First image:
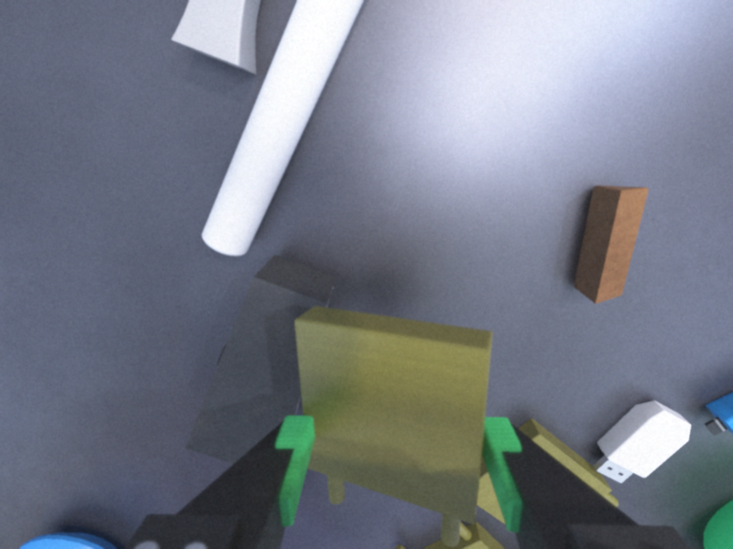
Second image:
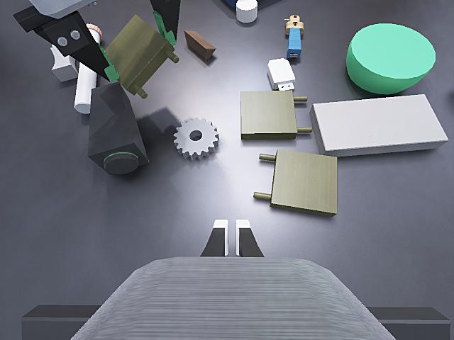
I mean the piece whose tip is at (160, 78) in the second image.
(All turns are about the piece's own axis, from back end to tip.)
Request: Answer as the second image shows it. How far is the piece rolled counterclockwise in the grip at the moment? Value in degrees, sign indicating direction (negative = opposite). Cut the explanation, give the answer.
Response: 20
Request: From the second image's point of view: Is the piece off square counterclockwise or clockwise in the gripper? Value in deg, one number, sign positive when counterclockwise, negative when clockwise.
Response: 20
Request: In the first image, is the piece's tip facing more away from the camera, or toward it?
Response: away
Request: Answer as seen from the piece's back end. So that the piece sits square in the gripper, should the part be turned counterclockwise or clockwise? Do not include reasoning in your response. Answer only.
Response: counterclockwise
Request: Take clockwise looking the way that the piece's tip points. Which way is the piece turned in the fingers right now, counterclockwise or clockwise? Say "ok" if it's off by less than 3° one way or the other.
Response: clockwise
